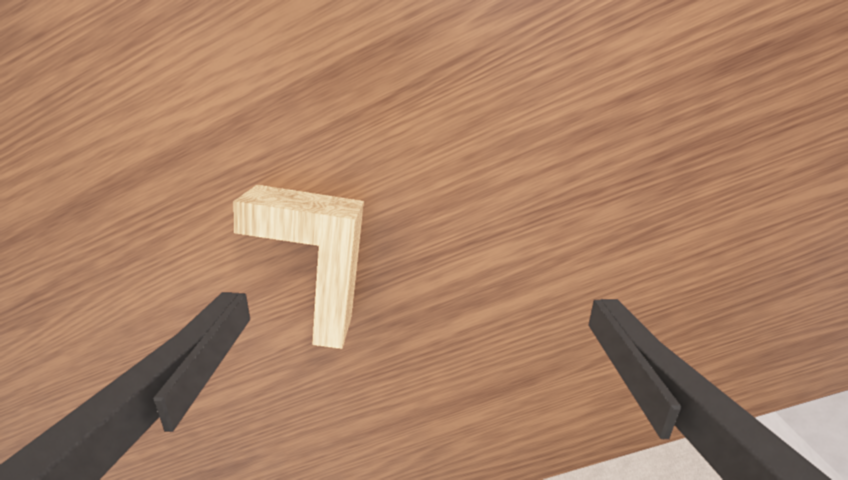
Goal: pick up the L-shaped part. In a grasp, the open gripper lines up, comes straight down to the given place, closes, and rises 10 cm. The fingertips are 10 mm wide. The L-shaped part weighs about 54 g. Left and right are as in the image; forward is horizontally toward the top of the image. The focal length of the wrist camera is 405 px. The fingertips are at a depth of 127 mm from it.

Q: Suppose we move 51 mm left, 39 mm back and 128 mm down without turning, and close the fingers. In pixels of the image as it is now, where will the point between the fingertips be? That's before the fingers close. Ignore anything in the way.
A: [342, 250]

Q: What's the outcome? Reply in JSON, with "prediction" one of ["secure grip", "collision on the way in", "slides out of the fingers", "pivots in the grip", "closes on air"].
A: {"prediction": "secure grip"}

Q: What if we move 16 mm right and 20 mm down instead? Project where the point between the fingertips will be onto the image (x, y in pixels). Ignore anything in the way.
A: [463, 278]

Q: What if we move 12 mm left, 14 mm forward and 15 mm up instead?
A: [373, 294]
